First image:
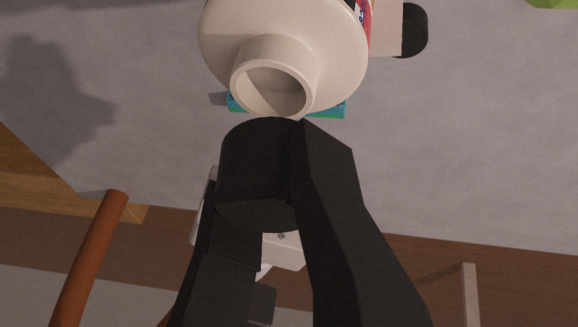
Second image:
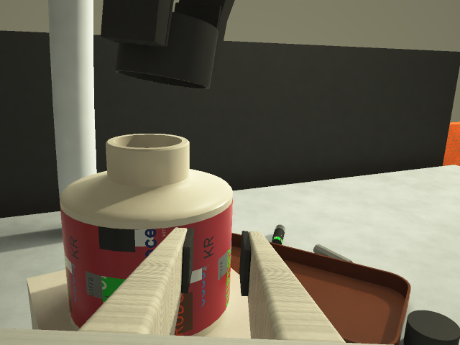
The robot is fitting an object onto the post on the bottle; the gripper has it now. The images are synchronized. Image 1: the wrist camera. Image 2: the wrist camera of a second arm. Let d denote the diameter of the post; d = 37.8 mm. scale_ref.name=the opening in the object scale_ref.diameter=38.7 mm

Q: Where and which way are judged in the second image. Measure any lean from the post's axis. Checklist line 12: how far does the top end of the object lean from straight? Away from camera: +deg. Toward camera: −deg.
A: 7.6°

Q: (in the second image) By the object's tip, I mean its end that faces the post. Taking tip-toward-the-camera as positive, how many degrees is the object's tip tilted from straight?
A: 7.6 degrees

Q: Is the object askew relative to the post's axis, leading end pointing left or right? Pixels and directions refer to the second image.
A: left

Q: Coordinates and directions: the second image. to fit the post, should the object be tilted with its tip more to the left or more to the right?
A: right

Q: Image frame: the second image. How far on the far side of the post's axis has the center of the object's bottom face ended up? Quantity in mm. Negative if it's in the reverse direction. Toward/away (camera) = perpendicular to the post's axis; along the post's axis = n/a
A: -3

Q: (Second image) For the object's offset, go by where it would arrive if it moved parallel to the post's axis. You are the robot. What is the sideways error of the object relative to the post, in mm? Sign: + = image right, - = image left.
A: +7 mm

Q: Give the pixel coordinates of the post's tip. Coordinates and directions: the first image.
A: [270, 94]

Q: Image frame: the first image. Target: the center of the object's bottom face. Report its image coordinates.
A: [273, 153]

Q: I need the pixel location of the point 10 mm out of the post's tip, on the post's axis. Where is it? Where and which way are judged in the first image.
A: [266, 111]

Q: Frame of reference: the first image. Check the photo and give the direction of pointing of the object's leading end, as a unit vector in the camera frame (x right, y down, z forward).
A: [-0.01, -0.77, 0.64]

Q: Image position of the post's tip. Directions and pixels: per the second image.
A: [148, 140]

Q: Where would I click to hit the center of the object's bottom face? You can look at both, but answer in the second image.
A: [162, 80]

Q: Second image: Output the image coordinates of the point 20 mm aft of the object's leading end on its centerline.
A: [169, 33]

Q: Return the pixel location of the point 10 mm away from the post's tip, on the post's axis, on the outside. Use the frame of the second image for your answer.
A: [147, 119]

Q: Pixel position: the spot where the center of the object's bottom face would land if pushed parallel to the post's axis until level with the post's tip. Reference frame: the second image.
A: [163, 141]

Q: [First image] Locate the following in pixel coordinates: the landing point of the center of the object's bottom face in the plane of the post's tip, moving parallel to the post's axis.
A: [285, 102]
